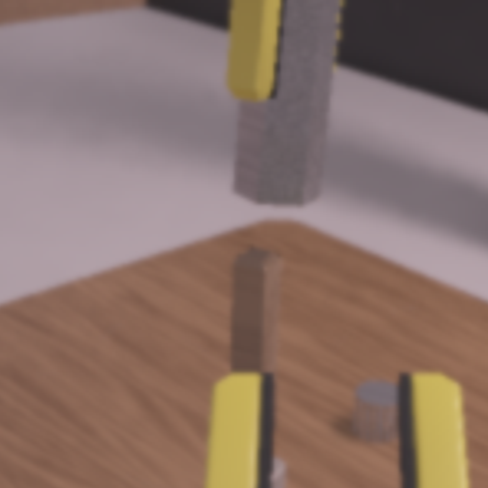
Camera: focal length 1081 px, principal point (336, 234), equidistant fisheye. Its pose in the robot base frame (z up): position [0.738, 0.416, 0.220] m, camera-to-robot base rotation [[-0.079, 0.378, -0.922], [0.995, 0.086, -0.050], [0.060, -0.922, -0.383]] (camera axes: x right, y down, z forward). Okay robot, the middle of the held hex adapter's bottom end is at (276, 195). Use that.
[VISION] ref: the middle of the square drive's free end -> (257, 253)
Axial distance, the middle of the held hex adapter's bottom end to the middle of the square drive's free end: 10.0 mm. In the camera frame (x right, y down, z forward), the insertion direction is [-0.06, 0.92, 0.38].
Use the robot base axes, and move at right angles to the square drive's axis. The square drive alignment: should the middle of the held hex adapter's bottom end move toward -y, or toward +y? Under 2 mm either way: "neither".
-y
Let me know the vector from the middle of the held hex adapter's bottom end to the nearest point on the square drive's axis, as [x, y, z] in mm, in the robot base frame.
[1.3, -2.7, 0.0]
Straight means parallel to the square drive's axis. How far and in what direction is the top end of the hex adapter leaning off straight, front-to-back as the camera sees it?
6° away from the camera
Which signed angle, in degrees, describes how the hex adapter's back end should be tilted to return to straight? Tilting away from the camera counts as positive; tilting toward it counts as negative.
-6°
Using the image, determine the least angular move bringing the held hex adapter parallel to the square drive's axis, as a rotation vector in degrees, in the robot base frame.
[2, 6, 0]
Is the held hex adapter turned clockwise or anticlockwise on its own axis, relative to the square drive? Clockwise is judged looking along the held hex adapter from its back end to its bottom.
Clockwise
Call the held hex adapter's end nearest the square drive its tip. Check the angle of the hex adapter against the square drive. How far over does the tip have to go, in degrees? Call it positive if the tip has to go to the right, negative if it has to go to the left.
+3°
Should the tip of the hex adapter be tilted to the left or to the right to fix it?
The tip should be tilted to the right.
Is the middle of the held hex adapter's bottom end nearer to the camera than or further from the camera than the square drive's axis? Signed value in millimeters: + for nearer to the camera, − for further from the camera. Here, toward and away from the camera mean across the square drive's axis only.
-1
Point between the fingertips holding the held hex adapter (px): (281, 91)
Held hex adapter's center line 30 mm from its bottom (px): (293, 14)
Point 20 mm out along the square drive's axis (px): (261, 139)
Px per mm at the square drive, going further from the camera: 2.4
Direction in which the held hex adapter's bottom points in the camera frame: [-0.10, 0.95, 0.28]
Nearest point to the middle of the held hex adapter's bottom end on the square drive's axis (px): (259, 197)
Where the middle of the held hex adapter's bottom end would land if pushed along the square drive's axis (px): (274, 251)
